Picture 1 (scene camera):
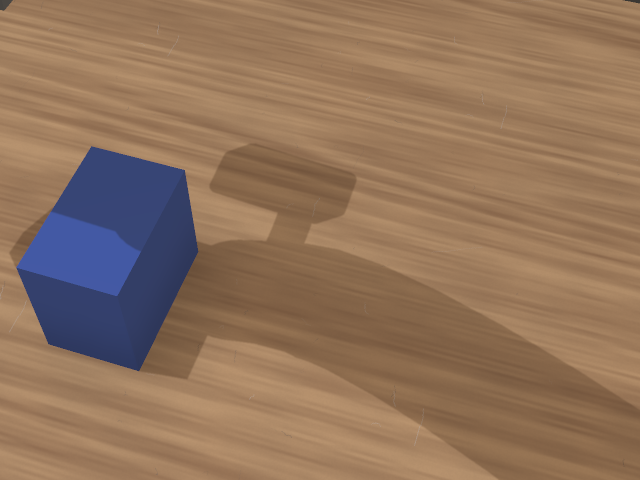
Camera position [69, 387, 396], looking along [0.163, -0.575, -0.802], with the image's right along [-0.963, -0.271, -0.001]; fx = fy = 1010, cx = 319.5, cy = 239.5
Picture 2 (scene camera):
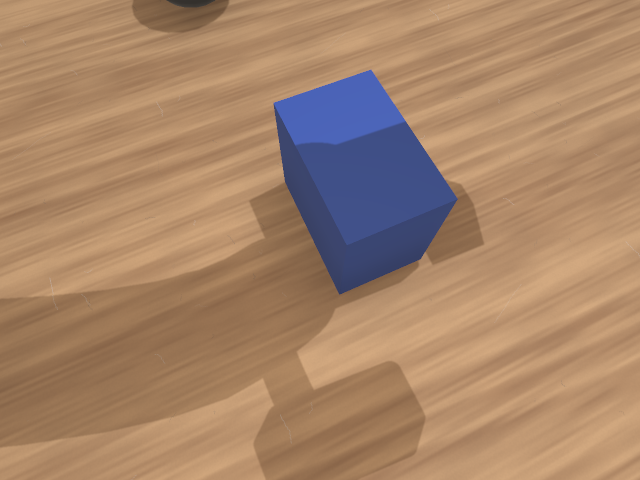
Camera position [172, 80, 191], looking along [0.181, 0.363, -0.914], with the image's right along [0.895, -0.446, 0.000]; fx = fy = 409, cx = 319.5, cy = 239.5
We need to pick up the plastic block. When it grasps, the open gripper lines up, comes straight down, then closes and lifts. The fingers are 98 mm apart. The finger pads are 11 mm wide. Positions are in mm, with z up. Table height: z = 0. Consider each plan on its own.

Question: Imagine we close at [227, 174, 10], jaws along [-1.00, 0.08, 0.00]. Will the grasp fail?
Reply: No.

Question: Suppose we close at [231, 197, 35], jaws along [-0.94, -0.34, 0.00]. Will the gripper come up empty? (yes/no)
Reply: yes
